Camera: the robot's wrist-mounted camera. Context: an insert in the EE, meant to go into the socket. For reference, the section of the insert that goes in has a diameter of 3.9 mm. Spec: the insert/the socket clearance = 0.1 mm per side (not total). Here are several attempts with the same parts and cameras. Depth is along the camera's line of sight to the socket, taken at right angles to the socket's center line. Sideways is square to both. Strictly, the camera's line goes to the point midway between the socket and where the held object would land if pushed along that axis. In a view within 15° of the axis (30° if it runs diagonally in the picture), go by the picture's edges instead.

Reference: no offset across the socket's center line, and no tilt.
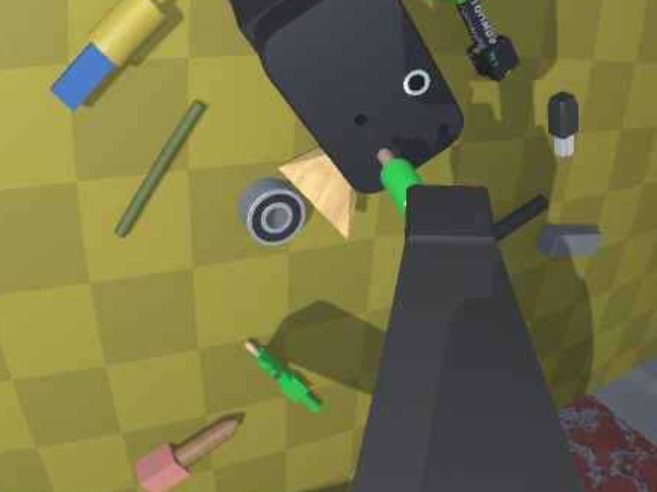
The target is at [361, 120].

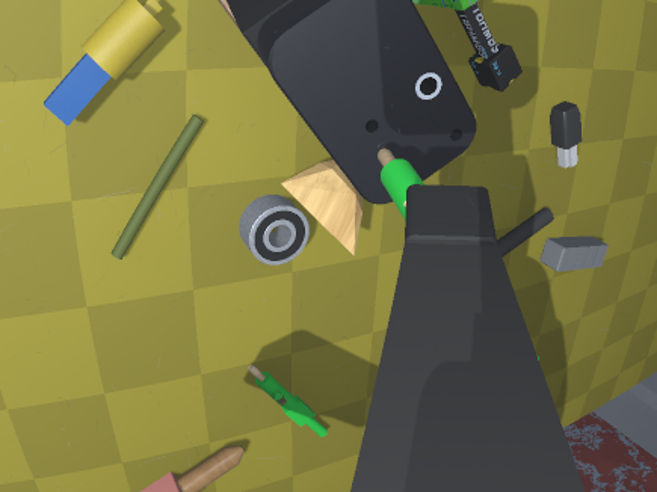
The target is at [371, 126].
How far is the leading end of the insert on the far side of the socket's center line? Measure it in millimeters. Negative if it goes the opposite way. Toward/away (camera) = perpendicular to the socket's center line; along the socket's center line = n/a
1.3
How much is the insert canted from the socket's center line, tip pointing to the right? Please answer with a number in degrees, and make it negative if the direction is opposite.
3

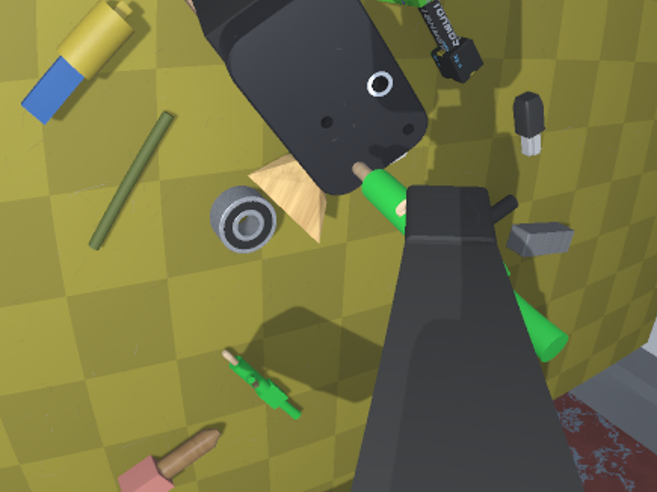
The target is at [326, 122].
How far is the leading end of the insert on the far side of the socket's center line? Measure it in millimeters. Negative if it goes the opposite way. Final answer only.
1.0
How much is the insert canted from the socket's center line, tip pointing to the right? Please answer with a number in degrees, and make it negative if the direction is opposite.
-7

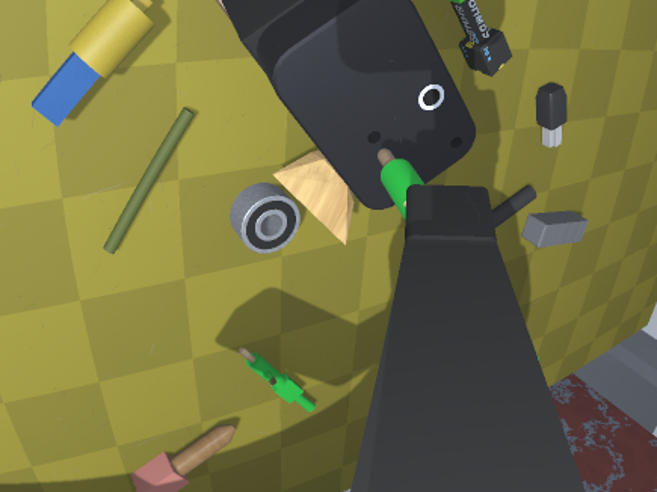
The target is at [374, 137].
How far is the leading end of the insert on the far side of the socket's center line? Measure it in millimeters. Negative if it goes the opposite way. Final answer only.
-1.8
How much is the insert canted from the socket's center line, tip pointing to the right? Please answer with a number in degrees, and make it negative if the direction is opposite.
2

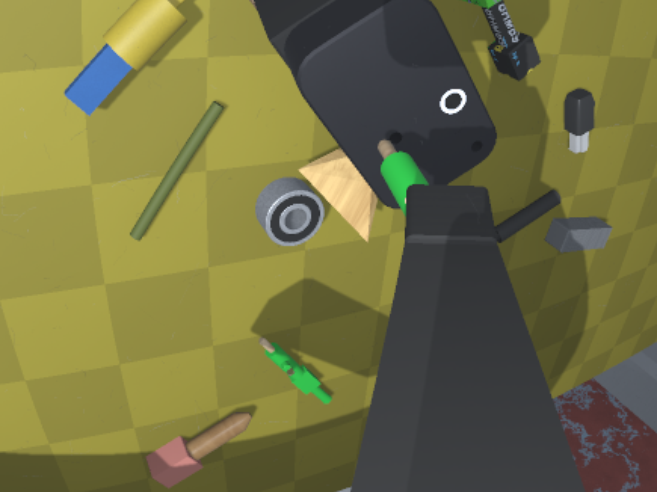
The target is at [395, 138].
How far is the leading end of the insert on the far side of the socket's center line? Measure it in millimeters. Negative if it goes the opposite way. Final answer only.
-9.3
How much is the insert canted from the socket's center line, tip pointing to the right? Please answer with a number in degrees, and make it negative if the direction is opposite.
0

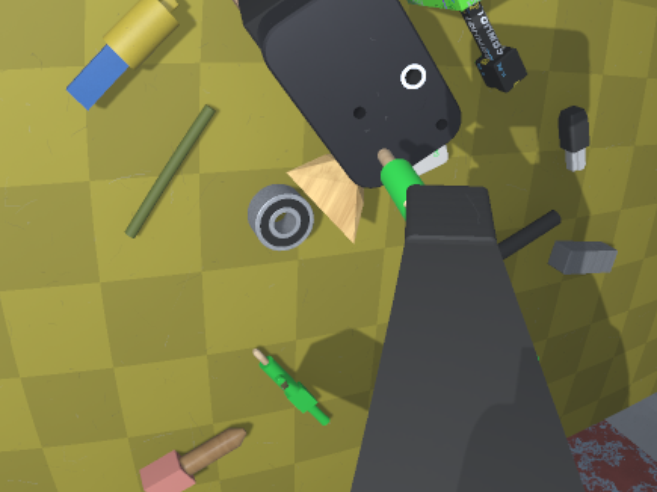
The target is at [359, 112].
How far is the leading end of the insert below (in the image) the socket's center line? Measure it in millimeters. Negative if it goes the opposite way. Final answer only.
1.4
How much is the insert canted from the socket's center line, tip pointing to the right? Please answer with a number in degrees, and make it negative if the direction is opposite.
-2

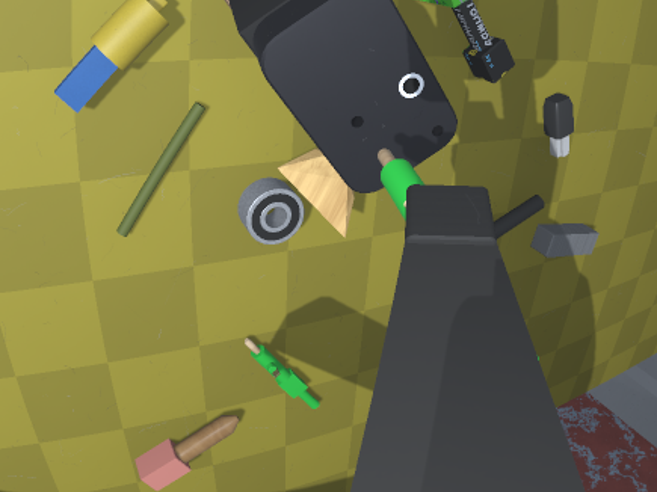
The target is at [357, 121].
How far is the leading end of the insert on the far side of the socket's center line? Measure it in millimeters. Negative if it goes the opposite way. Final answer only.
-2.7
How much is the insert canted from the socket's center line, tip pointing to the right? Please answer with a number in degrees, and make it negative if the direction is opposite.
0

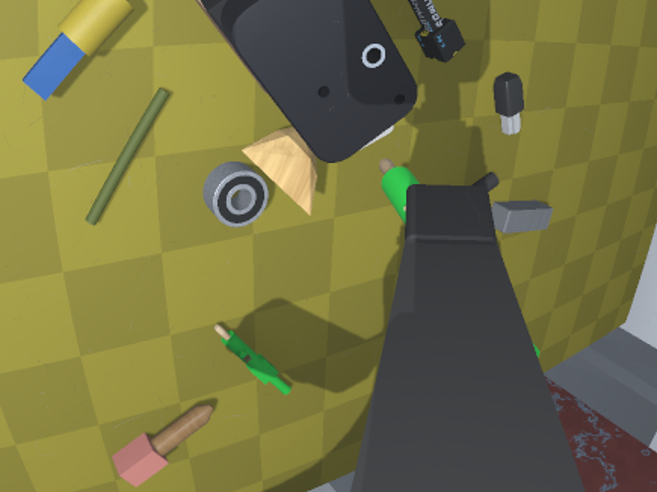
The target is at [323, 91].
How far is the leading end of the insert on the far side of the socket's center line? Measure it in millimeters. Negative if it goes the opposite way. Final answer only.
6.5
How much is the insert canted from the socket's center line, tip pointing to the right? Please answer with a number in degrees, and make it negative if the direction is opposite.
3
